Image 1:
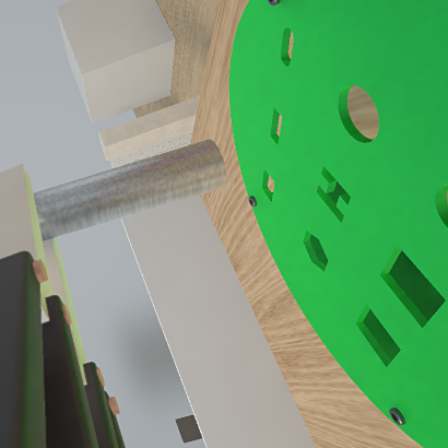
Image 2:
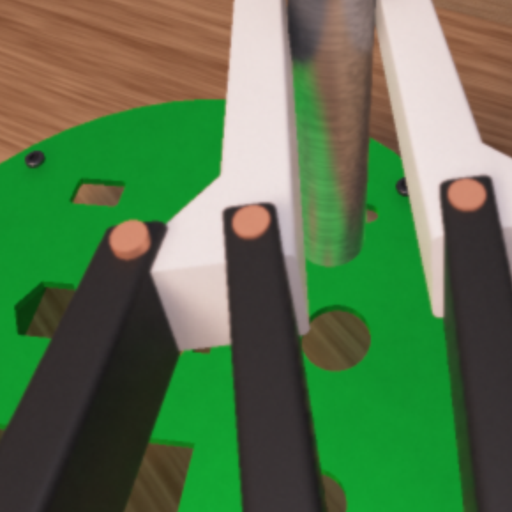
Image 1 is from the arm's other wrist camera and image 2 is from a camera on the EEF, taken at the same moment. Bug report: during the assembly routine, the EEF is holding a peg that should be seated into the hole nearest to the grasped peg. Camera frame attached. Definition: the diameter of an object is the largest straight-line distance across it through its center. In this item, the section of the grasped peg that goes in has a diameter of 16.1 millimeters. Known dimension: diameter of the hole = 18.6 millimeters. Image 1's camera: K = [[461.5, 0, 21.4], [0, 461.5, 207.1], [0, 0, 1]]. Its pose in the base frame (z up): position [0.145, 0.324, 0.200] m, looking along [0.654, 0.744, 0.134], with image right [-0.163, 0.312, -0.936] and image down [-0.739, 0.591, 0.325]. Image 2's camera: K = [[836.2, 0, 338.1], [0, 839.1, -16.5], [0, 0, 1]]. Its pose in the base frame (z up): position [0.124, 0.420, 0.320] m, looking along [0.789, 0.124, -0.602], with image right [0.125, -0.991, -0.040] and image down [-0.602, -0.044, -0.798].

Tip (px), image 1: [215, 163]
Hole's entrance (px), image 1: [357, 114]
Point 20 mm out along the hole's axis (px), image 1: [291, 136]
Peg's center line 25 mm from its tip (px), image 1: [138, 186]
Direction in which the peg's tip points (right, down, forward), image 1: [0.95, -0.29, -0.10]
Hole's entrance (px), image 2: [336, 336]
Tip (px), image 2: [330, 236]
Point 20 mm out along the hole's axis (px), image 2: [332, 293]
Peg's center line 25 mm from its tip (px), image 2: [330, 163]
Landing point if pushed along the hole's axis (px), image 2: [337, 340]
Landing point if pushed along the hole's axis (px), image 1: [359, 114]

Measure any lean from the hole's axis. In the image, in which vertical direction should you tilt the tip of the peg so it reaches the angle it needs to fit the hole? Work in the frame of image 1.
Up

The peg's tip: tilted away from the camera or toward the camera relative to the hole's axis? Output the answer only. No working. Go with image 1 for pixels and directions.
Away

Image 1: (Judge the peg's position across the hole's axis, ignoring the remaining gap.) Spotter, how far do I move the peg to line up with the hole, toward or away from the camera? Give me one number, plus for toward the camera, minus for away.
-1.0 mm

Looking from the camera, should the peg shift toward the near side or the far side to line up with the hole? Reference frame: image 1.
Far side

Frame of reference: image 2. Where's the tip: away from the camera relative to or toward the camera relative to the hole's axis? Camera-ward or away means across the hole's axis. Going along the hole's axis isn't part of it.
Toward
